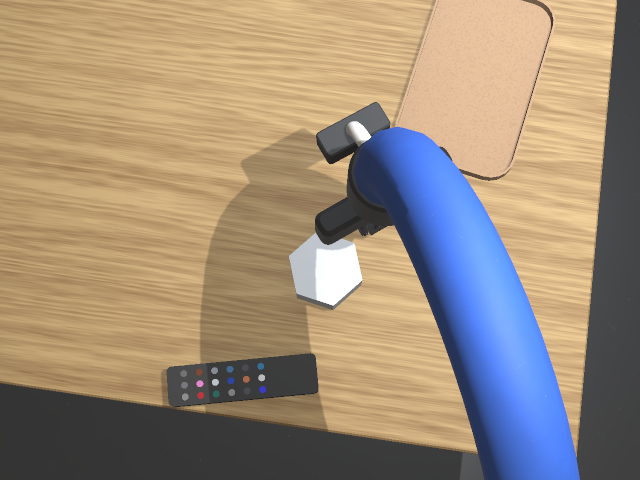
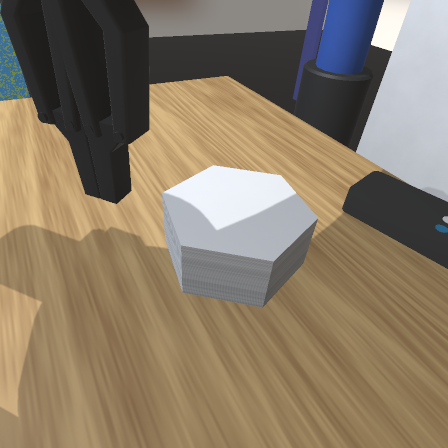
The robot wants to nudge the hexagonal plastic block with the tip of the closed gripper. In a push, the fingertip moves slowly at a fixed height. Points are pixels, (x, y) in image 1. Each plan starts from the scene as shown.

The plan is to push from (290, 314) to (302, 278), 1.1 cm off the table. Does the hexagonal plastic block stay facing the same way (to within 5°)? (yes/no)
no

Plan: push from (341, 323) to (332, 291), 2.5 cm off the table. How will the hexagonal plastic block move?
It slides along with almost no turn.

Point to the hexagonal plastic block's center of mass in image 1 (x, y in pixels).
(325, 270)
